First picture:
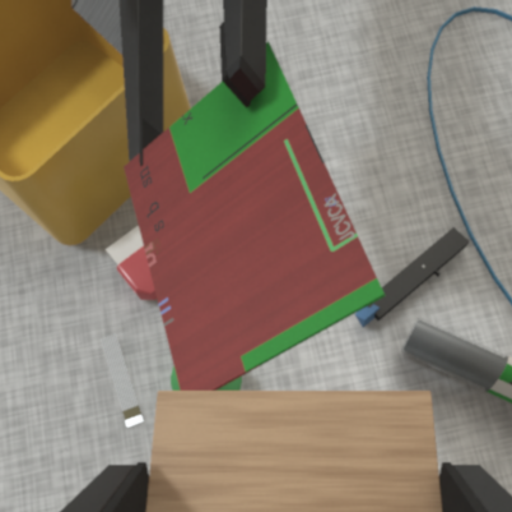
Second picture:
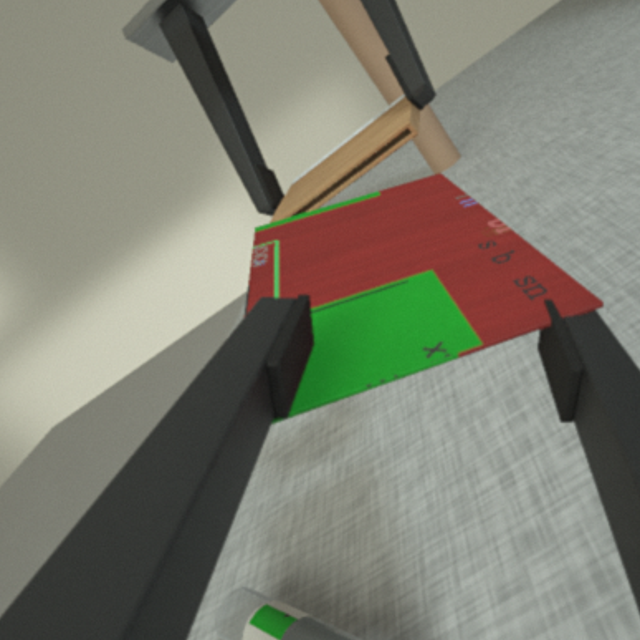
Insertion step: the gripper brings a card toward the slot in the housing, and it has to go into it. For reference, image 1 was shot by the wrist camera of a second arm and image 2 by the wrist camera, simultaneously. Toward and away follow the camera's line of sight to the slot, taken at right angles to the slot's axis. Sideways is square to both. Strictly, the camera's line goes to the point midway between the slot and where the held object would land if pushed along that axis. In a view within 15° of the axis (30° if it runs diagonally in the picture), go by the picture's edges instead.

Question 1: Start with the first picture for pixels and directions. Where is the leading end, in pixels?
(275, 356)

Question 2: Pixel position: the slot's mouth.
(294, 394)

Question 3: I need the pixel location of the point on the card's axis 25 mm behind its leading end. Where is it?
(246, 272)

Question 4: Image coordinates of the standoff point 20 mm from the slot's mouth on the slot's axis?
(294, 313)

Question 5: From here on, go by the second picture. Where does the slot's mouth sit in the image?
(337, 184)

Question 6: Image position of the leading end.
(350, 200)

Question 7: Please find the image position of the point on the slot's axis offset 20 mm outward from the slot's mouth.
(326, 214)

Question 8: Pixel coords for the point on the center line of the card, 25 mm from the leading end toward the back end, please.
(363, 228)

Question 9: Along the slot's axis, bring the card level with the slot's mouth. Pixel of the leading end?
(355, 185)

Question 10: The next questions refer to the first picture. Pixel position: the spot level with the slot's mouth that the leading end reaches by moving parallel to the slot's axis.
(275, 400)

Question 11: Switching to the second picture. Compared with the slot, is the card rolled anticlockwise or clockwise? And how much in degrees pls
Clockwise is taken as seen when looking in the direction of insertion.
25 degrees clockwise

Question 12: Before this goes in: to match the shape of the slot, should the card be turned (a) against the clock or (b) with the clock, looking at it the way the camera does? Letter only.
a

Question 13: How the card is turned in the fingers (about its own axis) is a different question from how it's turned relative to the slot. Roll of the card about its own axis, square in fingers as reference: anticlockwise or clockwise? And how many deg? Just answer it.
14 degrees anticlockwise

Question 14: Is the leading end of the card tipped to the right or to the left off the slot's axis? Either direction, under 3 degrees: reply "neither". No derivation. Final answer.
Left

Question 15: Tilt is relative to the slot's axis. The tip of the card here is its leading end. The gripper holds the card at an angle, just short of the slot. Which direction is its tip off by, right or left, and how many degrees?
Left, 11 degrees

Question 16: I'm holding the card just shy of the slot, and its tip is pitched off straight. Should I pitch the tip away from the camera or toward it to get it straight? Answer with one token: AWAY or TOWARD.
TOWARD

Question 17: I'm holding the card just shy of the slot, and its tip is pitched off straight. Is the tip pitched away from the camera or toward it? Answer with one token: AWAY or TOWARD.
AWAY
